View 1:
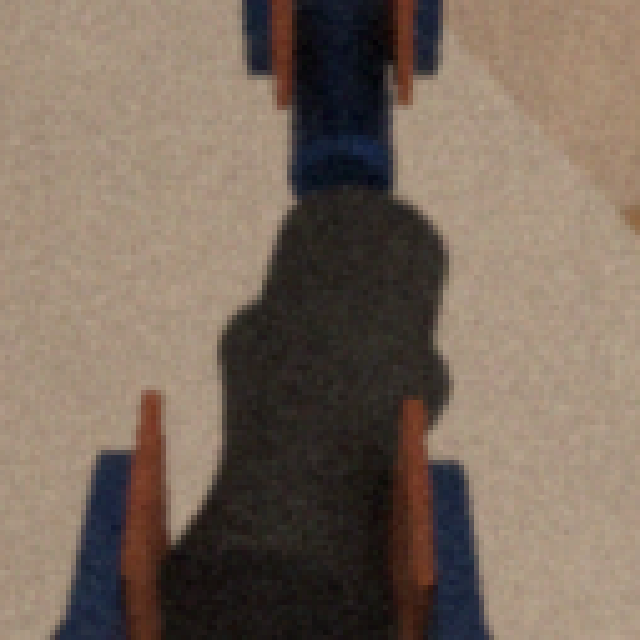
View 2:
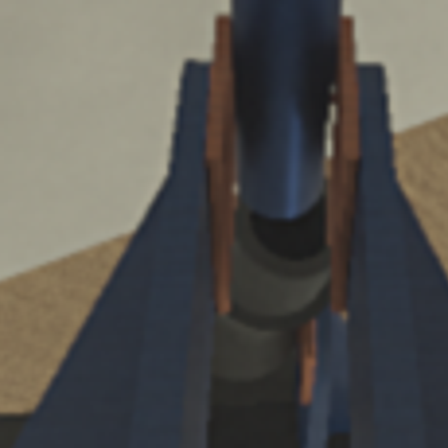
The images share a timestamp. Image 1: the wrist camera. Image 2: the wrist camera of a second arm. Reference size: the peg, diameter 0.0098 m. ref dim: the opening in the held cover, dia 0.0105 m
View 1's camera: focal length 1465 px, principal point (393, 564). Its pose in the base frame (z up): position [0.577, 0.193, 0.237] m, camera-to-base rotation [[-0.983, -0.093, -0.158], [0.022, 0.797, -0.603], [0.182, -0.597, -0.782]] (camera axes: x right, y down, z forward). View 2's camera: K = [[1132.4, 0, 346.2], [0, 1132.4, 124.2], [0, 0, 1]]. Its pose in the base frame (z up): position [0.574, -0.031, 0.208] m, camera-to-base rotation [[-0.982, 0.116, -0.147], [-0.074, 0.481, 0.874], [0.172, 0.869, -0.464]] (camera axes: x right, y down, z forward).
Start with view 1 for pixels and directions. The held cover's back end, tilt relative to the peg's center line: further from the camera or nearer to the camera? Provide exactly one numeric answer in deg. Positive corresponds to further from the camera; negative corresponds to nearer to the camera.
3
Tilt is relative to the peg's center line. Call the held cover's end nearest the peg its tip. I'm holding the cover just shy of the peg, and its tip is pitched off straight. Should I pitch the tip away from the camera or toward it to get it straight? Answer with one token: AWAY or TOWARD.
AWAY
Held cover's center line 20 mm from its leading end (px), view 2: (262, 274)
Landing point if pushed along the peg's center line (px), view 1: (361, 188)
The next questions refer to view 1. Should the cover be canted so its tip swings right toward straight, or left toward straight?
Left
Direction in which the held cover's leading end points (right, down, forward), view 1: [0.15, -0.80, 0.58]
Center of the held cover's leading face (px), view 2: (293, 219)
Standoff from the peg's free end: 9.3 mm
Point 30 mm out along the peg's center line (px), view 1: (344, 422)
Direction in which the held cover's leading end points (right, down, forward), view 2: [0.25, -0.44, -0.86]
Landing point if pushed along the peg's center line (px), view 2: (295, 183)
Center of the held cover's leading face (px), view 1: (363, 253)
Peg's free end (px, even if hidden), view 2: (279, 184)
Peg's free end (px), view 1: (342, 187)
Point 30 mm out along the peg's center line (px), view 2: (275, 285)
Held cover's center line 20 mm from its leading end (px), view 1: (321, 424)
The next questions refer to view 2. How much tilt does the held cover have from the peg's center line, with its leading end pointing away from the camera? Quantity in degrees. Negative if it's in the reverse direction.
-3
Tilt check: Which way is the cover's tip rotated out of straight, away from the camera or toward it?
The tip is rotated 3° toward the camera.
